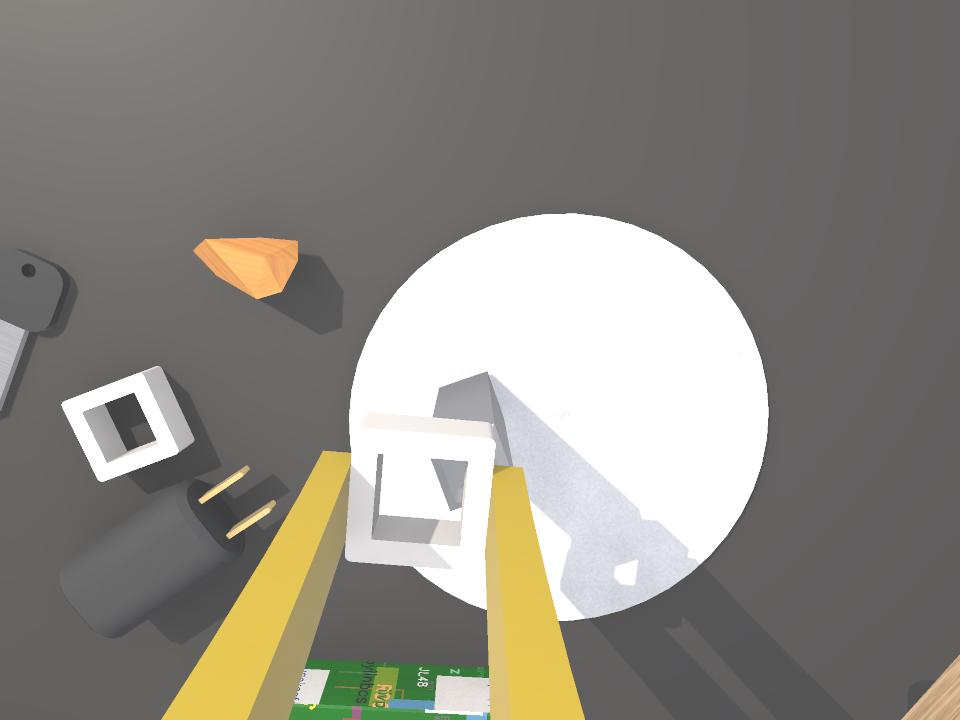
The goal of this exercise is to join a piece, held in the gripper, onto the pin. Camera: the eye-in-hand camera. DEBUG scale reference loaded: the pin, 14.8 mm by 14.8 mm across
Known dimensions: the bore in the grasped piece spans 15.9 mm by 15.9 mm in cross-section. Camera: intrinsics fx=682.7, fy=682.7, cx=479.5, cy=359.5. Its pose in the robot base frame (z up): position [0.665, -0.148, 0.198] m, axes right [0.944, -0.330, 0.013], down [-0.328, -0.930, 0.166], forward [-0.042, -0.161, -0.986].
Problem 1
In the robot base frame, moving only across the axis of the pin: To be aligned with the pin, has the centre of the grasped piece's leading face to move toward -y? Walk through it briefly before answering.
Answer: Move to the right ≈ 9.5 mm, along [0.91, -0.42, 0.00]
Move further from the camera ≈ -0.3 mm, along [-0.42, -0.91, 0.00]
y: 9.5 × -0.42 + -0.3 × -0.91 = -3.7 mm
=> yes

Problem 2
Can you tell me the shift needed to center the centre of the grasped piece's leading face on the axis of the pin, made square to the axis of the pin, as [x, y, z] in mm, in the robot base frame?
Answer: [8.7, -3.8, 0.0]

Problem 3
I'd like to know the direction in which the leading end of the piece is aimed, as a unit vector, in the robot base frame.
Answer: [-0.01, 0.00, -1.00]

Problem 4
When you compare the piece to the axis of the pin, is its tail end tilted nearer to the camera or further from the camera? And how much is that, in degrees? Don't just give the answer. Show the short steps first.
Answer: If it were straight, the piece would be seen about 20° from end-on
It's seen about 19° from end-on
Its tail end leans 20 - 19 = 1° nearer to the camera, so its leading end points further from the camera
=> nearer, 1°

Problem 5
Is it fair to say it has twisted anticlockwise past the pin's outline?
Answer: No

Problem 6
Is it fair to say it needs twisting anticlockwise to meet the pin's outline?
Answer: Yes
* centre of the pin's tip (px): (472, 471)
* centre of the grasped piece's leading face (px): (423, 478)
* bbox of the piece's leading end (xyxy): [354, 411, 493, 544]
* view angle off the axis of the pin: 19°
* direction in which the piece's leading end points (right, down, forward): [-0.03, -0.16, 0.99]
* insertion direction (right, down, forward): [-0.01, -0.17, 0.99]

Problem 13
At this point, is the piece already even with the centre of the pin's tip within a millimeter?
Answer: no
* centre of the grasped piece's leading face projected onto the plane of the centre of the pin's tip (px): (425, 467)
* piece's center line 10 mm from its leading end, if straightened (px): (419, 497)
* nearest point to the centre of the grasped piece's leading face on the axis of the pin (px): (472, 482)
